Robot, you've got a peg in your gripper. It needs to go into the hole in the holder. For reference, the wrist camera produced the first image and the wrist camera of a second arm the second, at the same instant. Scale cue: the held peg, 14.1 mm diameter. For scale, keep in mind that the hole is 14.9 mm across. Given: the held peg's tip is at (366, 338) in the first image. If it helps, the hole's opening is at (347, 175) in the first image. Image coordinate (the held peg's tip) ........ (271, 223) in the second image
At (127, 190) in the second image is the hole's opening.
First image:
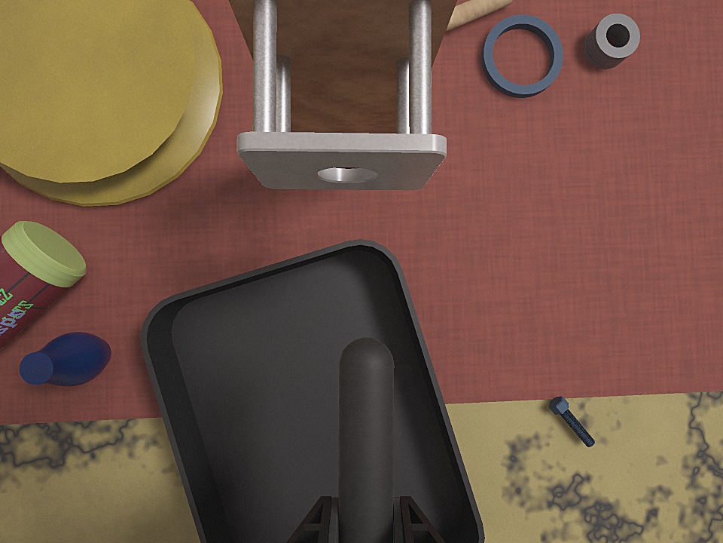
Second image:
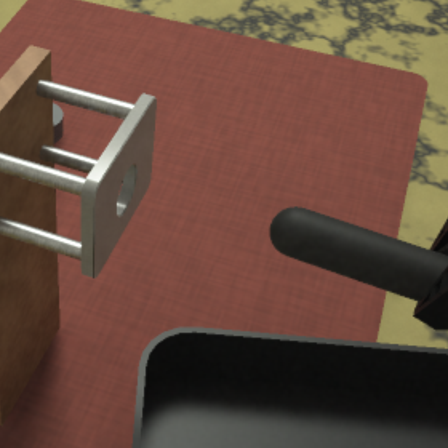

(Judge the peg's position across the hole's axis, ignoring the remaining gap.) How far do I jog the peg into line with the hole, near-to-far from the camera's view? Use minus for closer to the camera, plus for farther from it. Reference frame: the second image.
-4.5 mm

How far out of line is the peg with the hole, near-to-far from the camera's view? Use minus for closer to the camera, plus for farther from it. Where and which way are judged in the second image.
+4.5 mm

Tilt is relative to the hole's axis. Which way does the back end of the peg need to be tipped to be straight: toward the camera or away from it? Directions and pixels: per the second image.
The back end needs to be tipped toward the camera.

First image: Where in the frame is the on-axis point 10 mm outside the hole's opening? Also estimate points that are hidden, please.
(347, 215)

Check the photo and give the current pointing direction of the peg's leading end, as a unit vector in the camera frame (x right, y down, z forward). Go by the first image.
[0.00, -1.00, -0.02]

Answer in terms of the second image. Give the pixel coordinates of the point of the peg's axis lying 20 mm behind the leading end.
(341, 247)

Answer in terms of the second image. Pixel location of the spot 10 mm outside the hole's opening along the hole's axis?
(159, 200)

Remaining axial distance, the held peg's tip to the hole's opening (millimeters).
41.2 mm

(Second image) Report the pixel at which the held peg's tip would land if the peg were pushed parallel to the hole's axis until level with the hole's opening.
(133, 183)

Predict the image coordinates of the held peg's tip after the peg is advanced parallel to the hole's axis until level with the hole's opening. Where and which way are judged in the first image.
(366, 177)
